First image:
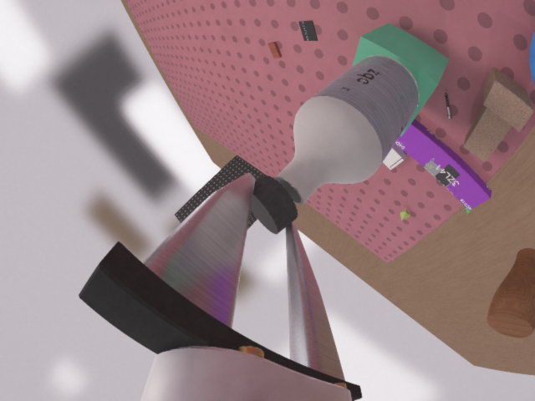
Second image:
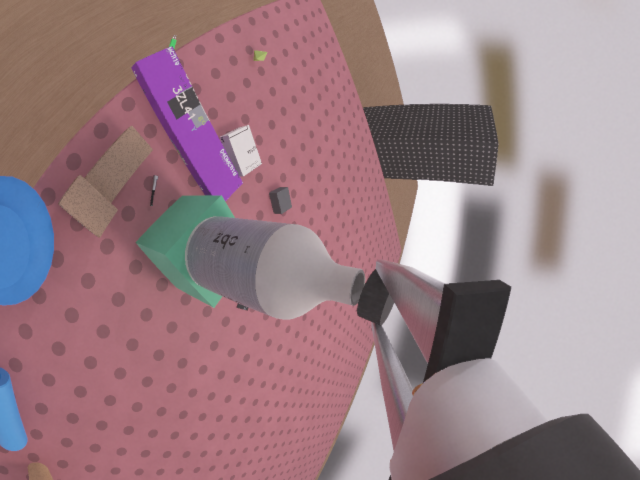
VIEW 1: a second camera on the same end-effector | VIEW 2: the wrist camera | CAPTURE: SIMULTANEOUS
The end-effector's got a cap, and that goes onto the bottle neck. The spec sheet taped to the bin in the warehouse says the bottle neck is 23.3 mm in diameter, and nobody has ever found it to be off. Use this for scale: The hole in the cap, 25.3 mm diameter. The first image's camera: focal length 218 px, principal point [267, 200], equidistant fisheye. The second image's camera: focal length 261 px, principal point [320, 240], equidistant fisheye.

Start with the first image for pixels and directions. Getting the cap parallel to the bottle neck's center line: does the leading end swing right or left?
left

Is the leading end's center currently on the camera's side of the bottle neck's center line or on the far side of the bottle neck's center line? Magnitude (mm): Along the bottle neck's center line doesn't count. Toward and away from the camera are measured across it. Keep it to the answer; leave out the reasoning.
camera's side, 1 mm

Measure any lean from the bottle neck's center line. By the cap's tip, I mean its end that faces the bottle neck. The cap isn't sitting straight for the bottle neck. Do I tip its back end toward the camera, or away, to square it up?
Away

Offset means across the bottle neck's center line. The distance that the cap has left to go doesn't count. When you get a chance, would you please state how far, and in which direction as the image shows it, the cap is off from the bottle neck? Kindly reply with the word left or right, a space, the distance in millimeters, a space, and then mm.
left 1 mm

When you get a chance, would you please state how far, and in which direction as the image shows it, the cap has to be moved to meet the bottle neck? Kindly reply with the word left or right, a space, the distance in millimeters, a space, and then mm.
right 1 mm
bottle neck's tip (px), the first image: [288, 191]
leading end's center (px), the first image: [279, 197]
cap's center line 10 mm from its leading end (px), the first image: [266, 207]
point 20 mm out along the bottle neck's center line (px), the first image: [265, 215]
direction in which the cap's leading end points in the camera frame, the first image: [0.77, -0.57, 0.29]
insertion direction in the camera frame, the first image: [0.68, -0.69, 0.23]
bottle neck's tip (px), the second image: [358, 287]
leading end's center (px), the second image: [368, 292]
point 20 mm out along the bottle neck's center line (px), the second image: [389, 294]
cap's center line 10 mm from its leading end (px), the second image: [383, 298]
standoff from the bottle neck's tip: 7 mm
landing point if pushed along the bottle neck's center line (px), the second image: [357, 290]
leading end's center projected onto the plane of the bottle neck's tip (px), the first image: [287, 189]
